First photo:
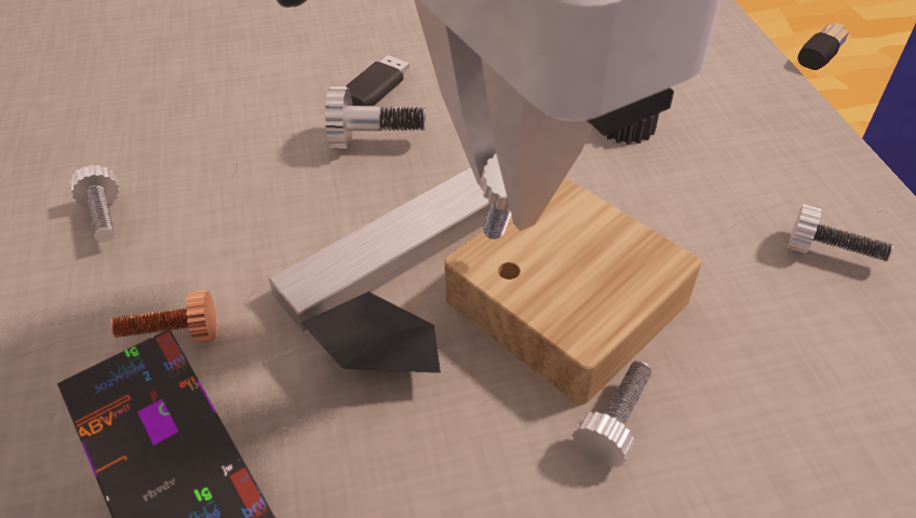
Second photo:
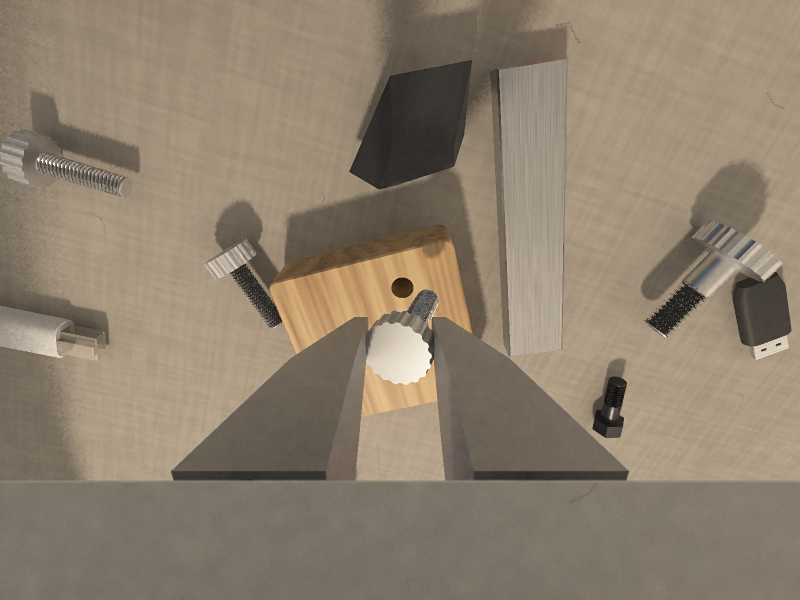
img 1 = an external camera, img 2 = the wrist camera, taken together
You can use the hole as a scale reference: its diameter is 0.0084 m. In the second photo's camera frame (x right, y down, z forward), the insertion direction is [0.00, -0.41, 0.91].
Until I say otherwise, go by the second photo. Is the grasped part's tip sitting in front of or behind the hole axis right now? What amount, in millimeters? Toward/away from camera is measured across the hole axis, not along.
In front, 1.2 mm

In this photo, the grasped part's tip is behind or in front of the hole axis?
In front

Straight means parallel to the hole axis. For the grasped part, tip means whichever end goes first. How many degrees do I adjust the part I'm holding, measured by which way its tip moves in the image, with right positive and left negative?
-17°
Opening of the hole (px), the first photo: (509, 270)
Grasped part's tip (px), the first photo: (492, 230)
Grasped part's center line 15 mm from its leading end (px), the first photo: (500, 209)
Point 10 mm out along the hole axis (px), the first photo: (509, 252)
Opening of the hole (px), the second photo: (402, 287)
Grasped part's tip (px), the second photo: (427, 299)
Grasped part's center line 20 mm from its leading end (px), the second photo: (412, 326)
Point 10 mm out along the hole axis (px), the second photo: (402, 298)
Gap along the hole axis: 14.9 mm
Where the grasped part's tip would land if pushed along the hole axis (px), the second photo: (425, 283)
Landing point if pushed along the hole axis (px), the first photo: (492, 258)
